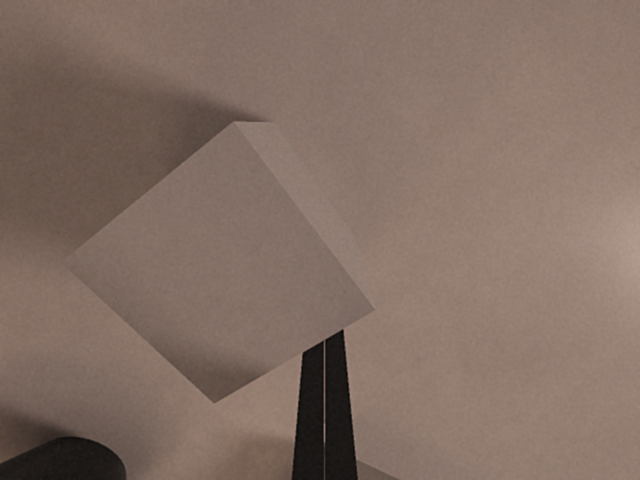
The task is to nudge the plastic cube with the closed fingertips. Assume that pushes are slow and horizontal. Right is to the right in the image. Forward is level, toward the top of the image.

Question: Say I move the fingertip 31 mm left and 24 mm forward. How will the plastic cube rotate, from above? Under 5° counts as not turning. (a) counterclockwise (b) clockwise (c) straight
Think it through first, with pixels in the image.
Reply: The push goes from [324, 337] to [249, 290].
In the image, it goes mostly left.
The center of mass is at [247, 246].
The push's line passes below the center of mass.
Pushing left, below the center of mass, turns it clockwise.
Answer: b
